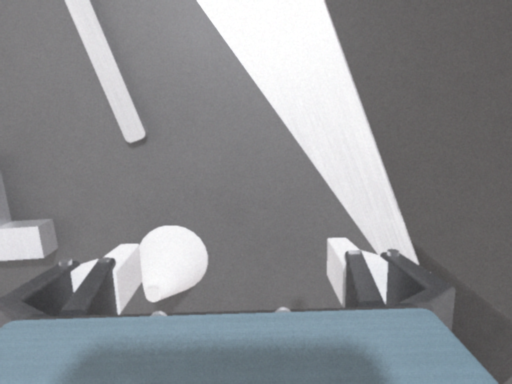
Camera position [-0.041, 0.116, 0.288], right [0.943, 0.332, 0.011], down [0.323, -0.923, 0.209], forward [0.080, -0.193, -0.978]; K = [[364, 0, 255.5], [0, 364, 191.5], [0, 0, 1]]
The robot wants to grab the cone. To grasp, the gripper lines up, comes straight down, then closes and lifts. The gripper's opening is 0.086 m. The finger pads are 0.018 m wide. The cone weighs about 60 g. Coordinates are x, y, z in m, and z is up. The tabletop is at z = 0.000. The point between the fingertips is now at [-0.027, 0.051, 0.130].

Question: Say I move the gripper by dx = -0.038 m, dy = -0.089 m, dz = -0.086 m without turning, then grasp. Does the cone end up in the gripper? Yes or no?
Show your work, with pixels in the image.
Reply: Open fingertips: [92, 307] and [210, 303]
Their height above the table: 0.044 m
Way in: clear.
The fingers overlap it by 0.009 m from their tips.
They meet a corner or a slope.
That's too steep for friction to hold.
Answer: No

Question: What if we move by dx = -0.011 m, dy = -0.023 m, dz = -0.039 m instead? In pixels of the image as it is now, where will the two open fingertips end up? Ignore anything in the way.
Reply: [131, 264] and [280, 259]

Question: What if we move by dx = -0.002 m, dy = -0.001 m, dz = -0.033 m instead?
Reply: [154, 239] and [310, 234]

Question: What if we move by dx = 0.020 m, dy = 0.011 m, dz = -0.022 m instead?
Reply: [196, 239] and [362, 234]

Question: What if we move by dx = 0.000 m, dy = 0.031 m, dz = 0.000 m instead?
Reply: [159, 201] and [352, 196]

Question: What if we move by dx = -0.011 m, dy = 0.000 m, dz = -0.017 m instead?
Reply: [129, 242] and [299, 237]

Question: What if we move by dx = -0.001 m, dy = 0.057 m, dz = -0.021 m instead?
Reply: [183, 141] and [359, 136]

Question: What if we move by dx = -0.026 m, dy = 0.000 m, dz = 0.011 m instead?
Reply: [73, 253] and [275, 247]
